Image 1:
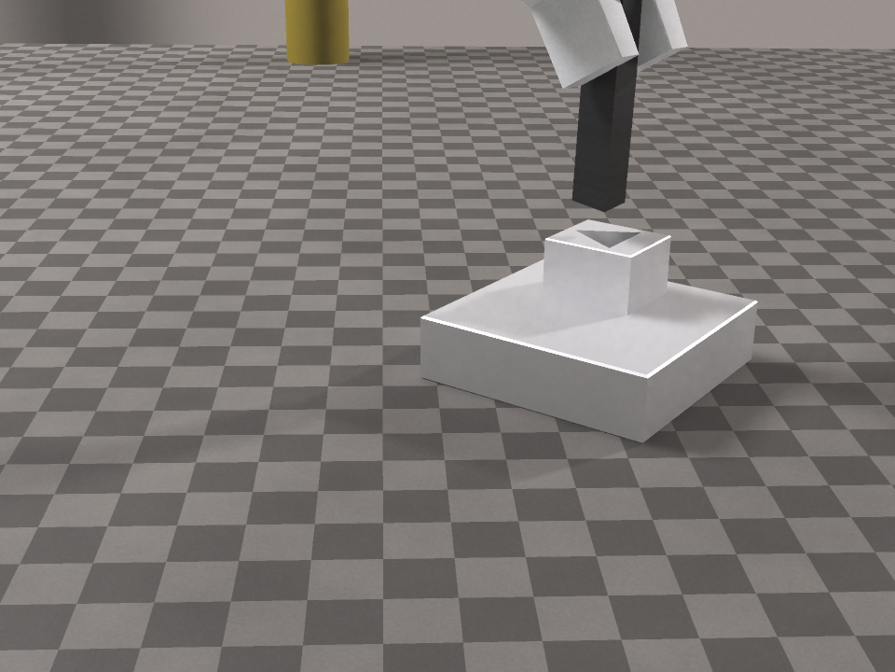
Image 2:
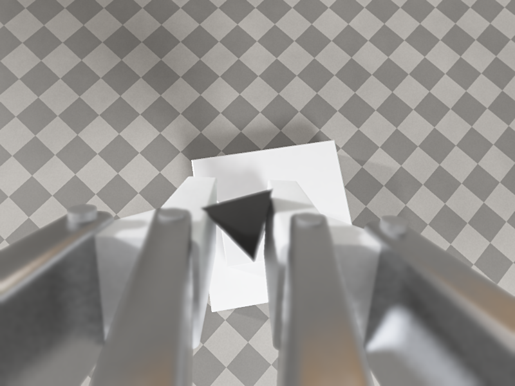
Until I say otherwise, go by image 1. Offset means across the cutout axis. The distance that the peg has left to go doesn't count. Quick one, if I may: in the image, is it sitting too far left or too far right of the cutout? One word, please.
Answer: left
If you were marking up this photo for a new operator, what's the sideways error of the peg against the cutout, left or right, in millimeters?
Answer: Left, 3 mm
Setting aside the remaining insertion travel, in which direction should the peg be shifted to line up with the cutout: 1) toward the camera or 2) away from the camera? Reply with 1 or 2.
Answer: 1
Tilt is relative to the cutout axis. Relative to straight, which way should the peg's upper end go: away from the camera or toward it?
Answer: Its upper end should go toward the camera.
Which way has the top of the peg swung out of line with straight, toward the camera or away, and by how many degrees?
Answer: Away from the camera, 2°
